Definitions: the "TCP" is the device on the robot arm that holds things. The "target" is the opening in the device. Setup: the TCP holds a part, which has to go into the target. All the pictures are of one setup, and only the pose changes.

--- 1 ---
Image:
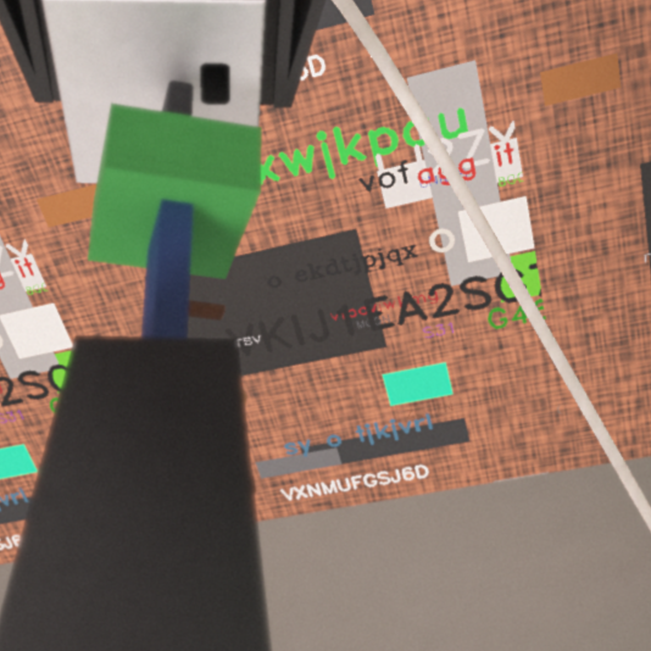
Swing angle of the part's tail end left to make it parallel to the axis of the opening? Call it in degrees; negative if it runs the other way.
0

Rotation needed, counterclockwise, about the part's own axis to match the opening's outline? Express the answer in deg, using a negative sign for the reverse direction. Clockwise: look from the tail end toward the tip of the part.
12

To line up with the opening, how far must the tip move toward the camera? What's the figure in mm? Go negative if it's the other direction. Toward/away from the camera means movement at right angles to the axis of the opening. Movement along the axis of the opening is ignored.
1.2

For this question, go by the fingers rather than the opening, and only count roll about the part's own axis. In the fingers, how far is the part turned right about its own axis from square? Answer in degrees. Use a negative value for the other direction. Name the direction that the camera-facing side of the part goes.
12

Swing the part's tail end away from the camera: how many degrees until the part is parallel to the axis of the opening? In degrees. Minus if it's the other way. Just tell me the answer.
0

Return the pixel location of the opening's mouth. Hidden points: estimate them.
x=215, y=84

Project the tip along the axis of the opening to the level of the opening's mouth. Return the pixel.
x=177, y=88

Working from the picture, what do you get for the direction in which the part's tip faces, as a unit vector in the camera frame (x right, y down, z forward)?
[0.02, -0.87, 0.49]

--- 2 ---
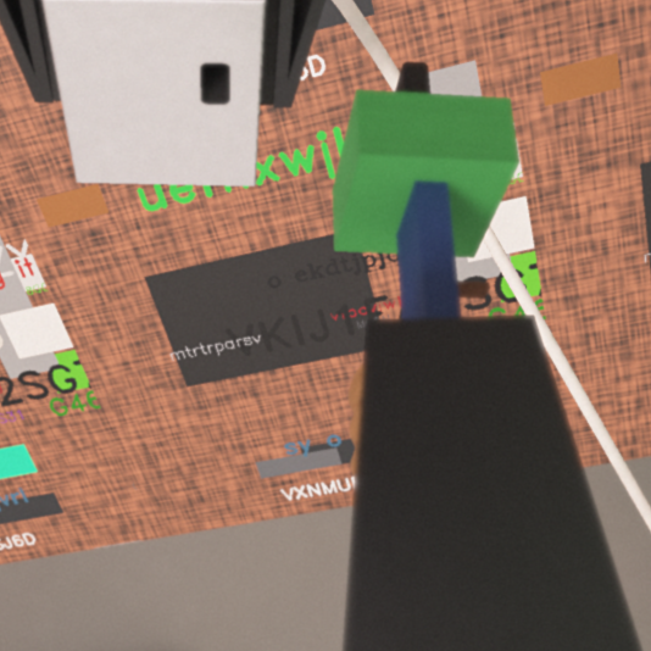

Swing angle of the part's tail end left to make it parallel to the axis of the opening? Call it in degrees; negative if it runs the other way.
0

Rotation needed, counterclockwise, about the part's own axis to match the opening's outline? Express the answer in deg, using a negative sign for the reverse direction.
3

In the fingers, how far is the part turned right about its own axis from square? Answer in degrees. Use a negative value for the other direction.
9

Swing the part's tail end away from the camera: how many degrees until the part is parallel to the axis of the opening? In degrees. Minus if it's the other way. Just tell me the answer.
0

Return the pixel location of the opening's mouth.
x=215, y=84

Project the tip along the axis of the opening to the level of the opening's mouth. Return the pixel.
x=410, y=79

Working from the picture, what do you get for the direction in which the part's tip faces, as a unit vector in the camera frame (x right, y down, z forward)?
[0.03, -0.87, 0.49]

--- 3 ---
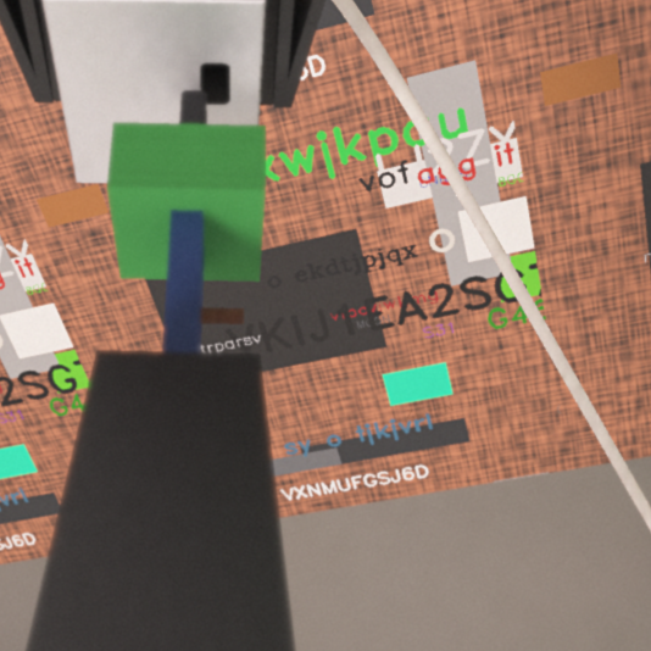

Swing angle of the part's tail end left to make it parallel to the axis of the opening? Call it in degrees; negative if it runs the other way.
0

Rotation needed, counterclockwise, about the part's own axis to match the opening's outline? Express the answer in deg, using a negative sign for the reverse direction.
0

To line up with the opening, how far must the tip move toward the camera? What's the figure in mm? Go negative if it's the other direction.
1.8

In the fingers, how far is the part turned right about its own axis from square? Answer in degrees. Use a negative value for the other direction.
0

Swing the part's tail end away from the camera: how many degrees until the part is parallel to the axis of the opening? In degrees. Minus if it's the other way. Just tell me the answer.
0

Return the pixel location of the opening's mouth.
x=215, y=84

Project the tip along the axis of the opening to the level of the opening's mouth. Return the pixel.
x=195, y=93

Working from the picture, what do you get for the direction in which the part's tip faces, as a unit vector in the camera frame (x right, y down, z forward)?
[0.03, -0.87, 0.49]

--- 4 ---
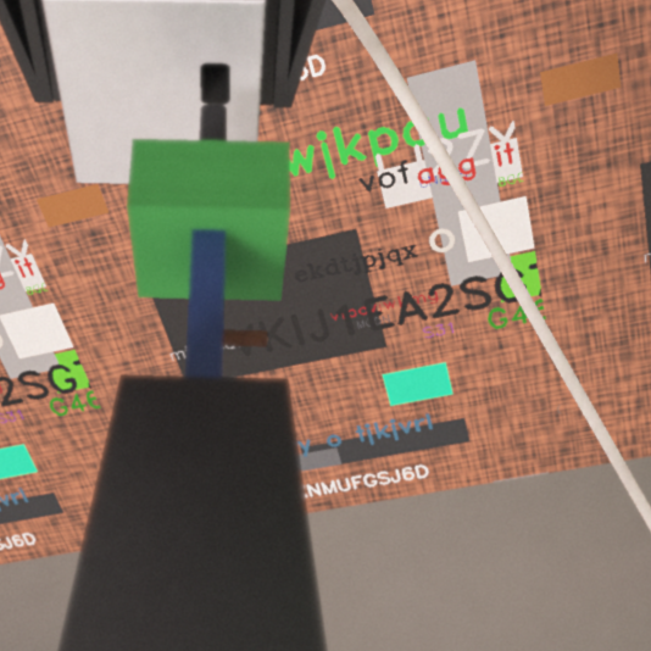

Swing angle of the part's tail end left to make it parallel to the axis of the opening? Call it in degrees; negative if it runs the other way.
0

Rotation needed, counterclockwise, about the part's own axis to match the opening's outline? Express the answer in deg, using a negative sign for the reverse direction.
0

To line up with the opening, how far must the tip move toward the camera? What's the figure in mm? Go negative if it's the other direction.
0.0

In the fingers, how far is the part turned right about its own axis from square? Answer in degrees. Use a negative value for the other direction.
0

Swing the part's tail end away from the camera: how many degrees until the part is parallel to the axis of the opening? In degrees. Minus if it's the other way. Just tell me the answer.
0

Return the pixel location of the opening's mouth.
x=215, y=84

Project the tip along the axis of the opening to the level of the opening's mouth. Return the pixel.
x=215, y=84

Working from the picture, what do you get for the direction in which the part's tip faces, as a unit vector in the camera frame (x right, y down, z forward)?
[0.03, -0.87, 0.49]

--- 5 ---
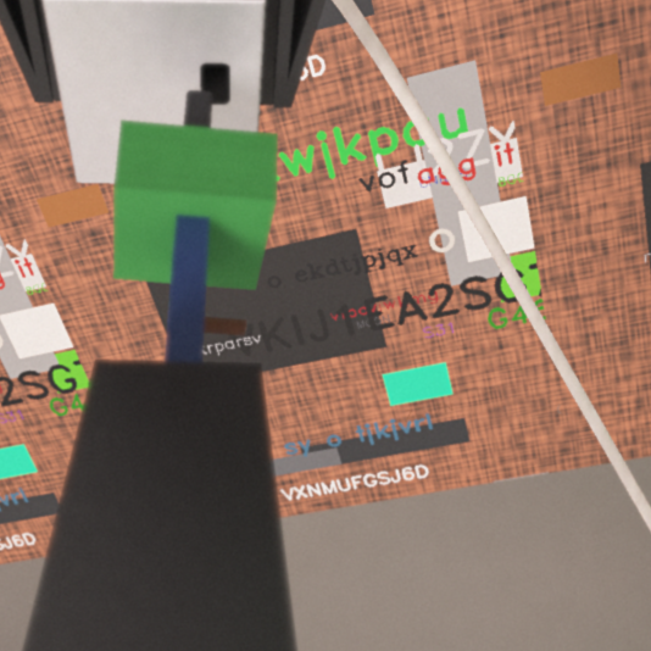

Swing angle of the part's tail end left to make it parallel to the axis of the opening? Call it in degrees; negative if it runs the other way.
-1

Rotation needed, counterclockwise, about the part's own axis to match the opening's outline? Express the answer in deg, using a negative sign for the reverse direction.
5

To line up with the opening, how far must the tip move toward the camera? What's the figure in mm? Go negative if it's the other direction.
-0.8

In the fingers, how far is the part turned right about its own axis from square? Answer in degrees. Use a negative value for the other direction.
5

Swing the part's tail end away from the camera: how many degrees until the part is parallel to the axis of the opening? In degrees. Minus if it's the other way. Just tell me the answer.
-1

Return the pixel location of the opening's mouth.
x=215, y=84

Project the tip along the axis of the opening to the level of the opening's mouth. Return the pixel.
x=199, y=79

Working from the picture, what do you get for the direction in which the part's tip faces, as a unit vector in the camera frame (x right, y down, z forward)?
[0.04, -0.88, 0.48]

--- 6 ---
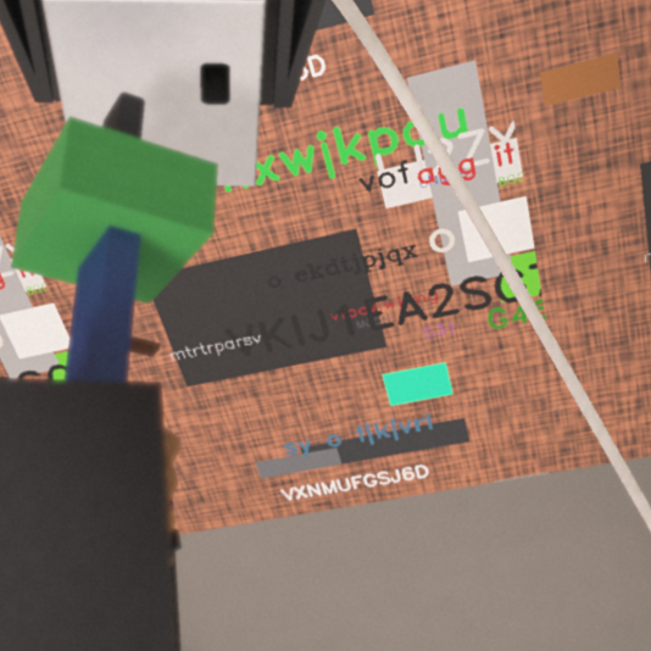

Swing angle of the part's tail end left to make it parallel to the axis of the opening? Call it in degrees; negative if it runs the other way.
-1

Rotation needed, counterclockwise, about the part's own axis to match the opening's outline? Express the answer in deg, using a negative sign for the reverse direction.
26

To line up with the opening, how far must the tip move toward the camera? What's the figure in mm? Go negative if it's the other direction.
-2.2

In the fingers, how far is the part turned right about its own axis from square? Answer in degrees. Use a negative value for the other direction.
26

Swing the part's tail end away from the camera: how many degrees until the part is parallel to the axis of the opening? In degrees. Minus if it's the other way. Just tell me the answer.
-3

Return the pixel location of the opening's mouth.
x=215, y=84

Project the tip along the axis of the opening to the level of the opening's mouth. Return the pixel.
x=128, y=65

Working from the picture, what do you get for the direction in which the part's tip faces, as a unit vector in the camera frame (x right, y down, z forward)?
[0.05, -0.90, 0.44]

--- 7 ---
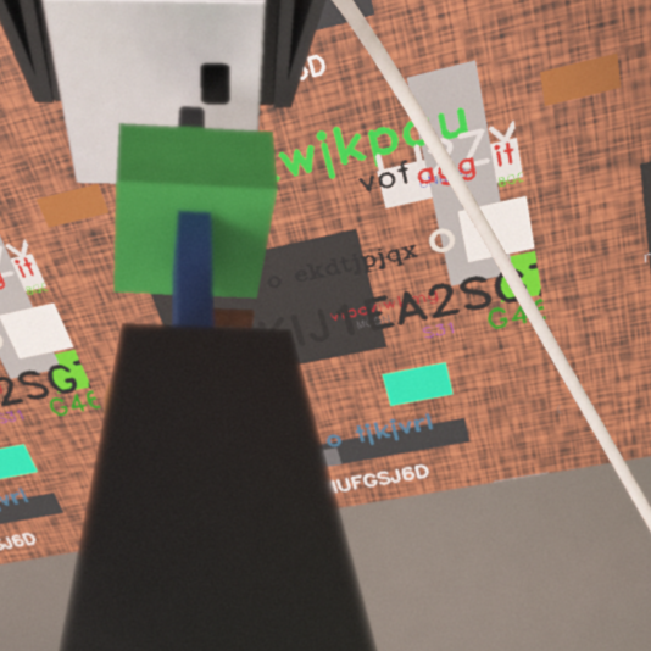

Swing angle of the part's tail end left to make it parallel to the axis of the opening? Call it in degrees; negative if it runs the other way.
2

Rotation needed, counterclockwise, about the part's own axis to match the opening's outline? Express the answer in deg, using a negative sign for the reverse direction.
5

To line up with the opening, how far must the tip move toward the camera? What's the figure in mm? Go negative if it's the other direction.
2.3

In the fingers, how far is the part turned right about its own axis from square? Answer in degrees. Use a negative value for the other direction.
0

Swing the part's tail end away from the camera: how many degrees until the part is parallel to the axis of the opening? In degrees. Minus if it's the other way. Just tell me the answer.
8

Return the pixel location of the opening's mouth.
x=215, y=84

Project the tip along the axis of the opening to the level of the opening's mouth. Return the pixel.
x=191, y=95

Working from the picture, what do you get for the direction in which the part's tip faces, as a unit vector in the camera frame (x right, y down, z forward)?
[-0.02, -0.80, 0.60]

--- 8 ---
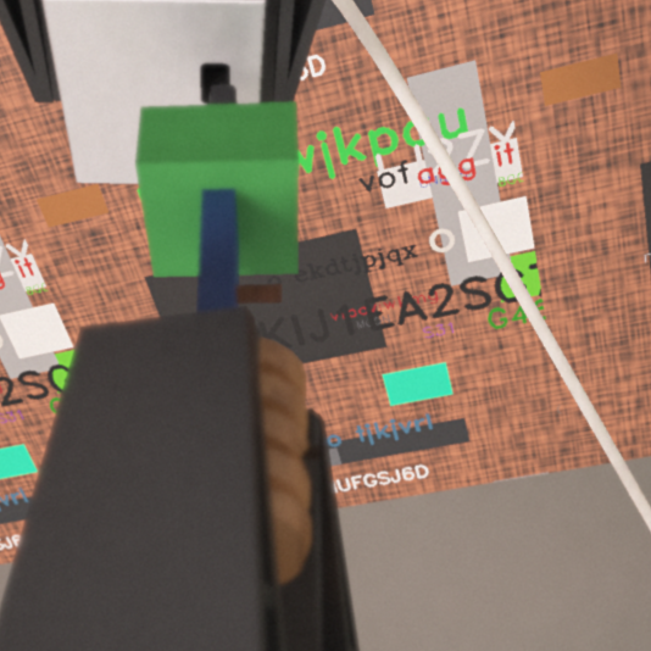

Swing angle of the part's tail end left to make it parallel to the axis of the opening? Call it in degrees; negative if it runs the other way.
0

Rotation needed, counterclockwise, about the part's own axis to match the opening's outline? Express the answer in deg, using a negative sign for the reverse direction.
-4

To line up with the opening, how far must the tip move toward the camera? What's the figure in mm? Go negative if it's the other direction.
-0.1

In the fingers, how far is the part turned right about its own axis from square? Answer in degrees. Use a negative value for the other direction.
15

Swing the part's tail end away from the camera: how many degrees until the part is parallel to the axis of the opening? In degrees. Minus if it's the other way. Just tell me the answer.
8

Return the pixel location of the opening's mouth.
x=215, y=84

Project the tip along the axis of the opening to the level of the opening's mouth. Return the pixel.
x=225, y=84

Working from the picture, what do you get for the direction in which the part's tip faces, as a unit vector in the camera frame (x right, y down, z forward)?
[0.02, -0.80, 0.60]
